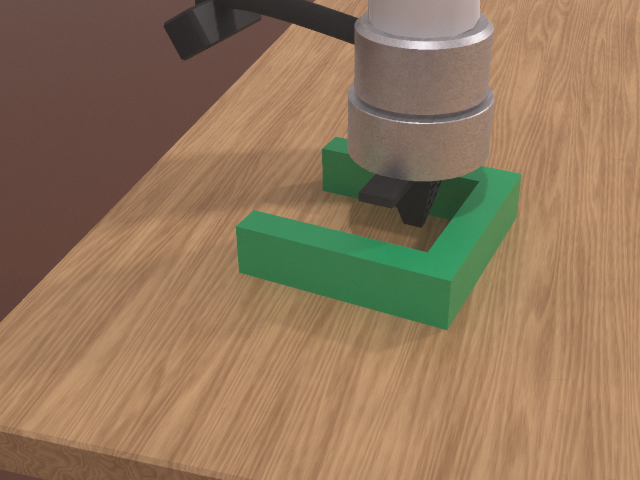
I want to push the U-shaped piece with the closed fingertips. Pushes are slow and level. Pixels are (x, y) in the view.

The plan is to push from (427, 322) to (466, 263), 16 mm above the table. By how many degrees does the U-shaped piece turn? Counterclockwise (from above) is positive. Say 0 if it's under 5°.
16
